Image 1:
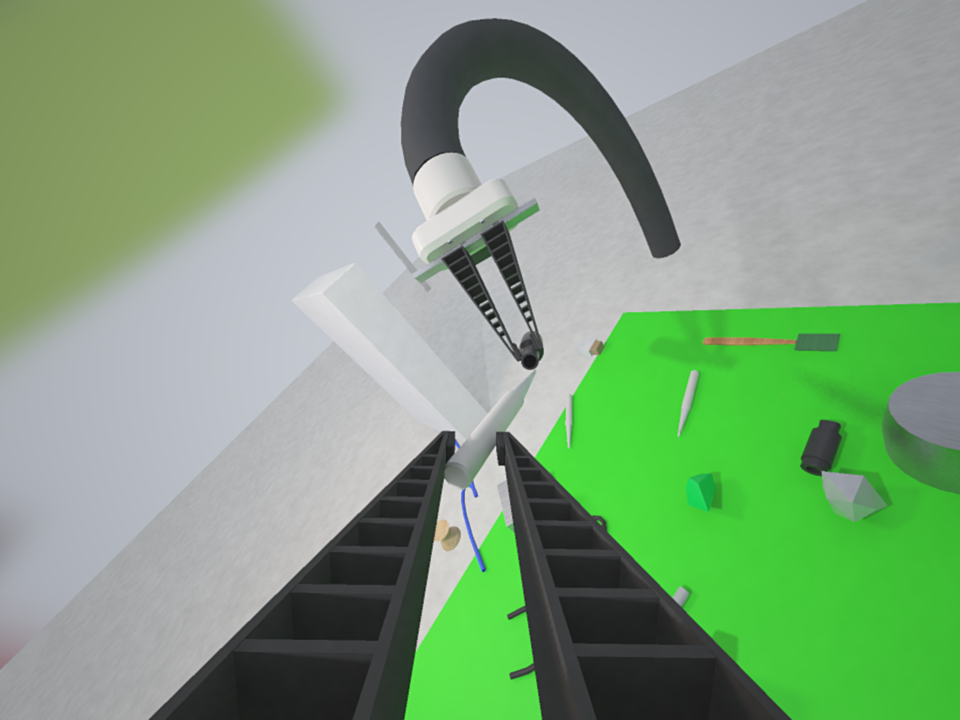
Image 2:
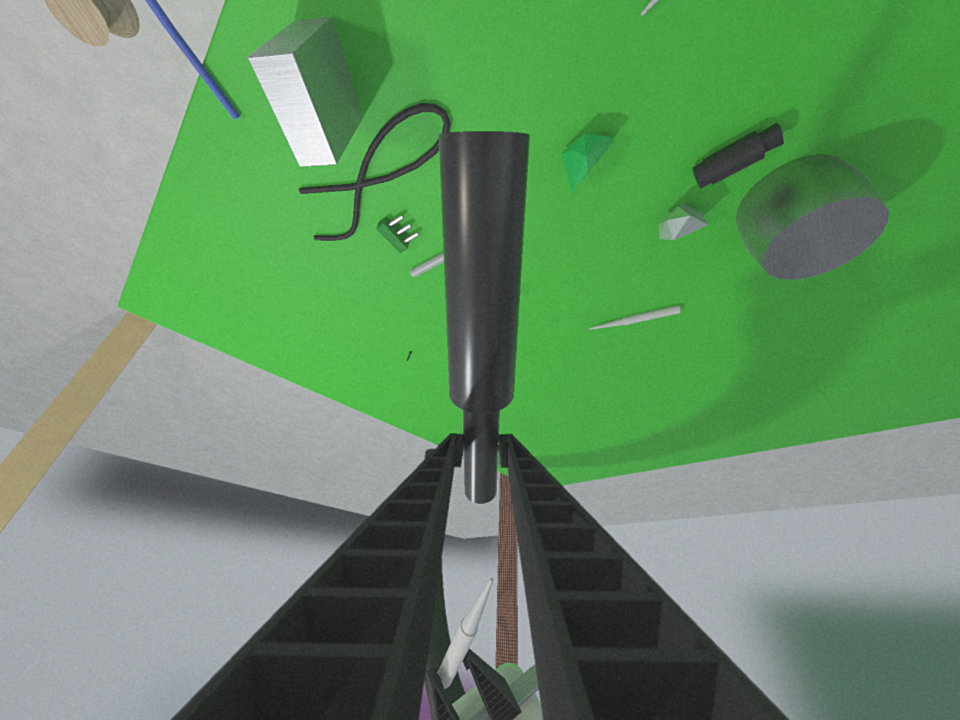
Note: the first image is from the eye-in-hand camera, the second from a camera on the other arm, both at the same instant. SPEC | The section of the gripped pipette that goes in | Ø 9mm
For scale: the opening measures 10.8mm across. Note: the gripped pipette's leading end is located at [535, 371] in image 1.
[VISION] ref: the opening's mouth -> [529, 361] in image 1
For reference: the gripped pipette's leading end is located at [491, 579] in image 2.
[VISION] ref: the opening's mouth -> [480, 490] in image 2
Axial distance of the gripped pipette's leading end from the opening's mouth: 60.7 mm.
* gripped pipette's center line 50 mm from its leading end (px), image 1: [511, 402]
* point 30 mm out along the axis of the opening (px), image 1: [529, 369]
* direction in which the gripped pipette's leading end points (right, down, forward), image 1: [0.38, -0.29, 0.88]
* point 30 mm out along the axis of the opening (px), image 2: [480, 535]
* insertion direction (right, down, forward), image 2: [0.00, -0.88, -0.47]
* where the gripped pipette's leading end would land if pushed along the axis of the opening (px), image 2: [494, 495]
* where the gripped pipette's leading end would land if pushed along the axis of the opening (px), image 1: [535, 355]

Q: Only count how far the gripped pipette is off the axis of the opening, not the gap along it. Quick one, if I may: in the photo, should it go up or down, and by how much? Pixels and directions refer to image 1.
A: Down, 5 mm

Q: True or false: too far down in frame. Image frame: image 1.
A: False

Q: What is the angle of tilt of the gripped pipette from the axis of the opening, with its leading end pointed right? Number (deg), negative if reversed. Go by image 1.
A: 12.8

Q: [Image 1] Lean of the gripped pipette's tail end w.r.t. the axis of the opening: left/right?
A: left

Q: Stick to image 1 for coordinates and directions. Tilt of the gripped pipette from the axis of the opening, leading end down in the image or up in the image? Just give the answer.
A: up

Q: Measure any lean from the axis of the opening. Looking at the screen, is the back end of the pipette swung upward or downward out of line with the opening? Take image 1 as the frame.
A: downward

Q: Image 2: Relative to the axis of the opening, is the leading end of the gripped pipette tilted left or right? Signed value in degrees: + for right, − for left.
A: 14.7

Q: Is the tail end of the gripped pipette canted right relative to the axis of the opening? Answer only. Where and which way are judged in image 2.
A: no
